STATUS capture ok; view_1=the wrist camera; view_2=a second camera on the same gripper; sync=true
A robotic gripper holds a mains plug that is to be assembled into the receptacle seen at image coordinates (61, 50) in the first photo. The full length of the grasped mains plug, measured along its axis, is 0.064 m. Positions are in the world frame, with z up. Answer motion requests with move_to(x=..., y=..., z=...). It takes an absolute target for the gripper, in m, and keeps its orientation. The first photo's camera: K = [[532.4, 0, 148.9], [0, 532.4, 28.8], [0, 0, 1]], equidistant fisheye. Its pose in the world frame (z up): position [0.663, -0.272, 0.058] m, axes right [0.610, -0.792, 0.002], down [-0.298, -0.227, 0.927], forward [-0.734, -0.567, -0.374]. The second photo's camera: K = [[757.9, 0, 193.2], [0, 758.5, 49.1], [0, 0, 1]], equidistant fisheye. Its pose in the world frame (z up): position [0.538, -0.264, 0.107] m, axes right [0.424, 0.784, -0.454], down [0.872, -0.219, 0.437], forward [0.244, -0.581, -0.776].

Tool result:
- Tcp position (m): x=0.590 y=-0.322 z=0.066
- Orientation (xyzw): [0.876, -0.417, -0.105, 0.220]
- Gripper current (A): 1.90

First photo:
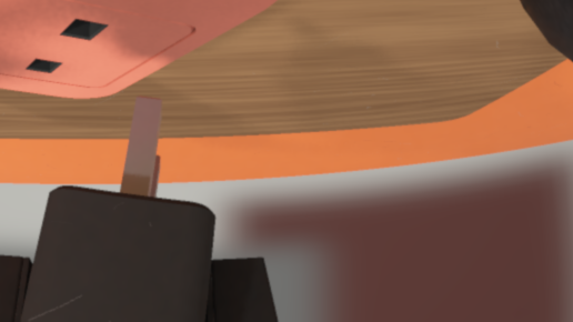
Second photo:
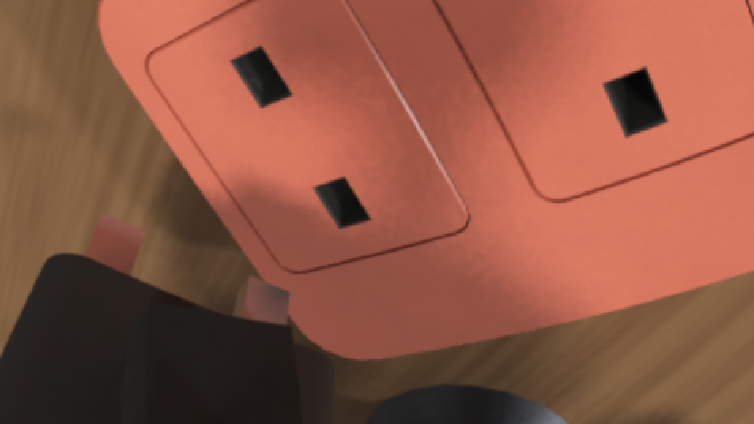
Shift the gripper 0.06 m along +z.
move_to(x=0.590, y=-0.322, z=0.126)
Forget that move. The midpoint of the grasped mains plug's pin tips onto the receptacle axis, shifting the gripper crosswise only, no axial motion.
move_to(x=0.583, y=-0.307, z=0.066)
